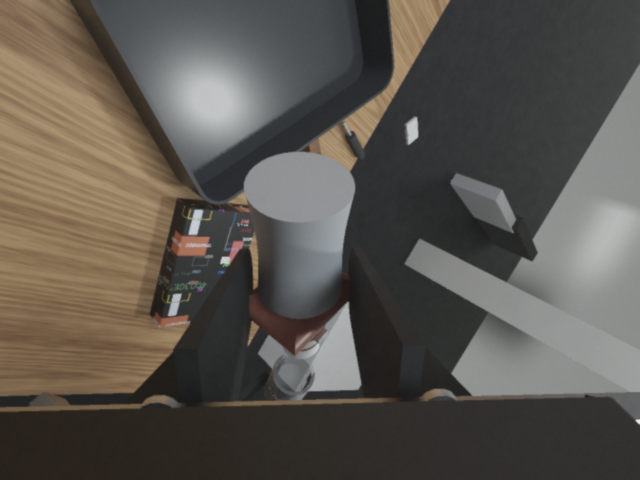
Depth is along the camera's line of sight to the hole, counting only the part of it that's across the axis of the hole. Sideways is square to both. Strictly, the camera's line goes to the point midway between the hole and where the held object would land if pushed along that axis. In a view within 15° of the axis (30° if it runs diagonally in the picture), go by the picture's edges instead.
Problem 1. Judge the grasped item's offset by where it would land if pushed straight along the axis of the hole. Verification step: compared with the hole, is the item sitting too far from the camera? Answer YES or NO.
YES

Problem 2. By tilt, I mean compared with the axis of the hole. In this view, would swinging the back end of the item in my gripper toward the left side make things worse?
Yes

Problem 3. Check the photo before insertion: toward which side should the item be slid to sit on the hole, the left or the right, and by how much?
The right, 3.1 mm

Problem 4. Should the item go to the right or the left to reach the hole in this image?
The right

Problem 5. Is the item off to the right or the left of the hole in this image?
The left
